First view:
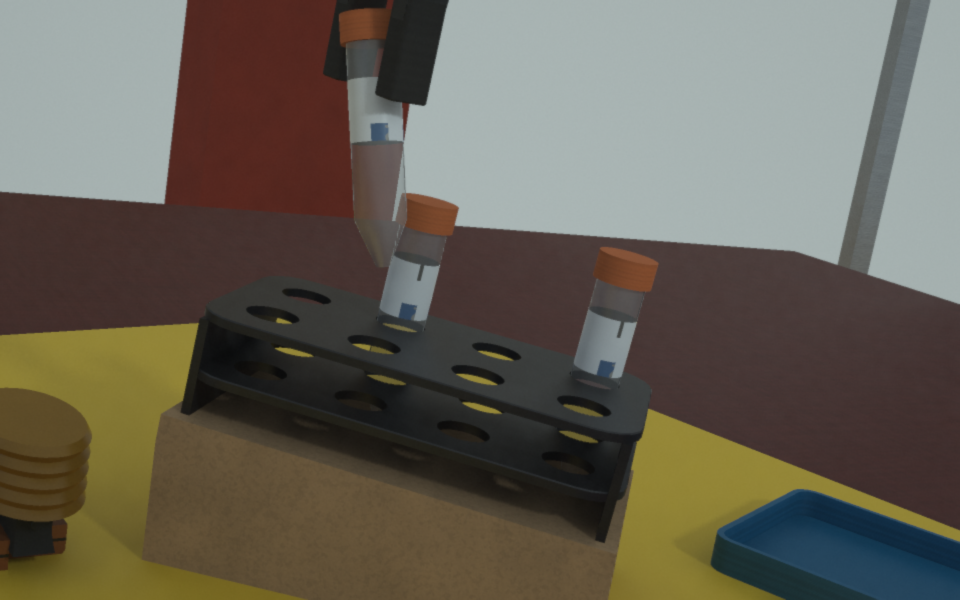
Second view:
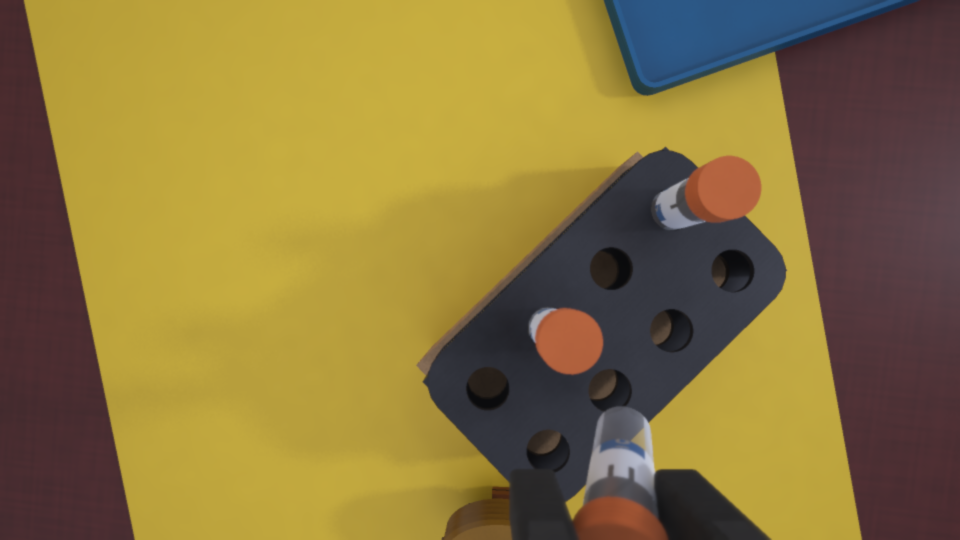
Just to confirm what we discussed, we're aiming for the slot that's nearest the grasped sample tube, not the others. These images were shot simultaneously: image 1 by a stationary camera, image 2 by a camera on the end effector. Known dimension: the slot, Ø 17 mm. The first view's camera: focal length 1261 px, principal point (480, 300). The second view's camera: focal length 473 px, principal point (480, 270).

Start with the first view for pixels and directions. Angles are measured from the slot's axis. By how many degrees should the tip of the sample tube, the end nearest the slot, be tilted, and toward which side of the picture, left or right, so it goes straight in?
16° to the left
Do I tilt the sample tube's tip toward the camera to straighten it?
No.
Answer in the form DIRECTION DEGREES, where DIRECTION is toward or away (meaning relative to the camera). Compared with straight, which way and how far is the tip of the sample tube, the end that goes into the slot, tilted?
toward 11
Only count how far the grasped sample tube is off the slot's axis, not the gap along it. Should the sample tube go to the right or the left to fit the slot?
It should go to the right.
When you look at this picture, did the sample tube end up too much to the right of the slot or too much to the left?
left
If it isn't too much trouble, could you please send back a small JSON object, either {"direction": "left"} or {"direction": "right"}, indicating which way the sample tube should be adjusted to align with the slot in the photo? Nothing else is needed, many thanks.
{"direction": "right"}
